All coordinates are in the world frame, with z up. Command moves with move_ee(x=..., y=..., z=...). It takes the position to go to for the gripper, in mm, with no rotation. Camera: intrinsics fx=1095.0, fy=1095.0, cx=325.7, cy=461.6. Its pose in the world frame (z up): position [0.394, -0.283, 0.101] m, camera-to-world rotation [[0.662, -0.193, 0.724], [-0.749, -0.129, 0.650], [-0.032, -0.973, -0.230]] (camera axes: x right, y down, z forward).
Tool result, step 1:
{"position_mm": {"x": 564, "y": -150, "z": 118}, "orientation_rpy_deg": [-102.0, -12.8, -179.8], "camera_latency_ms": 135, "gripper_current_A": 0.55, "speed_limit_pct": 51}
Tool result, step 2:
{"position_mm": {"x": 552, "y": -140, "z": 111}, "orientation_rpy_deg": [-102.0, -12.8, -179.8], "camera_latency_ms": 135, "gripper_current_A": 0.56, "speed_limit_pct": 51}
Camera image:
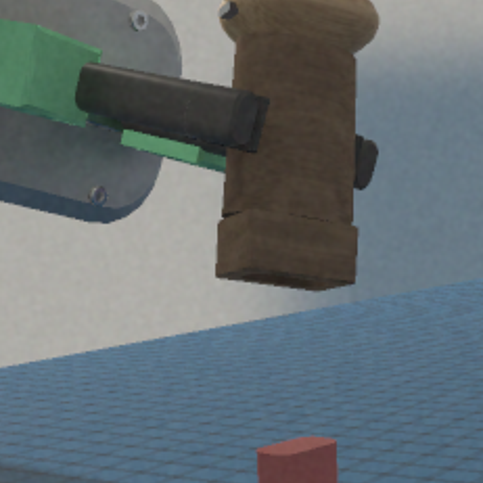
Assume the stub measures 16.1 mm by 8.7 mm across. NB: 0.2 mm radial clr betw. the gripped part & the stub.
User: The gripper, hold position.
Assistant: move_ee(x=552, y=-140, z=111)
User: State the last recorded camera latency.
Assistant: 135 ms
